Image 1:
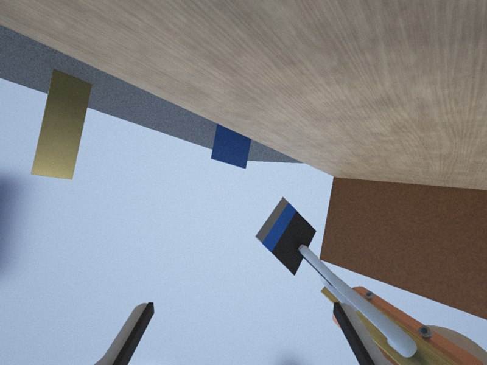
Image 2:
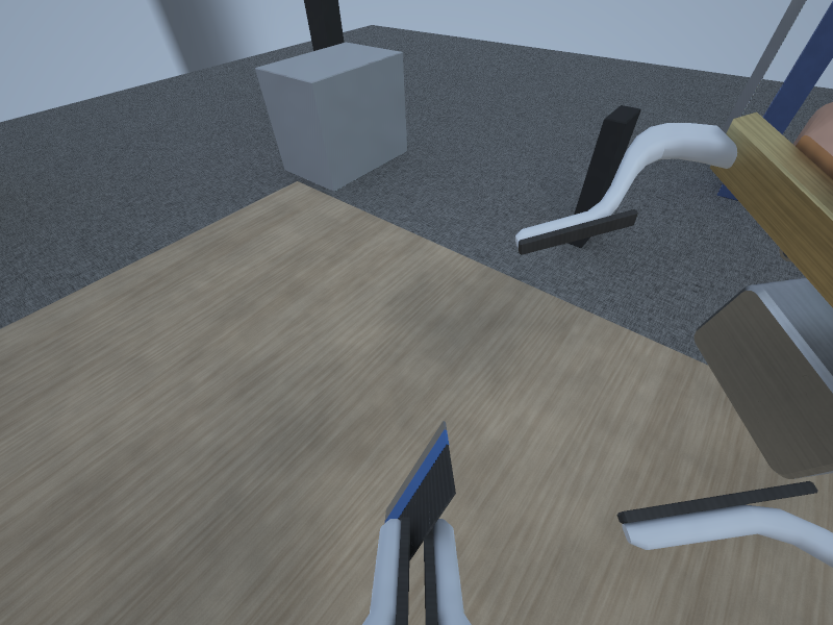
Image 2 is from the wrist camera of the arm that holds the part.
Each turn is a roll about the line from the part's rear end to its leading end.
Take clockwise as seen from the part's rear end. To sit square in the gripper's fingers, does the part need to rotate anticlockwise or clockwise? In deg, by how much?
29.8° anticlockwise

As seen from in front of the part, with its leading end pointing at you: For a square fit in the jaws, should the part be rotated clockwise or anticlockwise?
Clockwise

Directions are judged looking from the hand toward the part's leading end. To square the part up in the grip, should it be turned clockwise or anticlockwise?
Anticlockwise

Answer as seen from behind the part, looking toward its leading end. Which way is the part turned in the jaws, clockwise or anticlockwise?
Clockwise
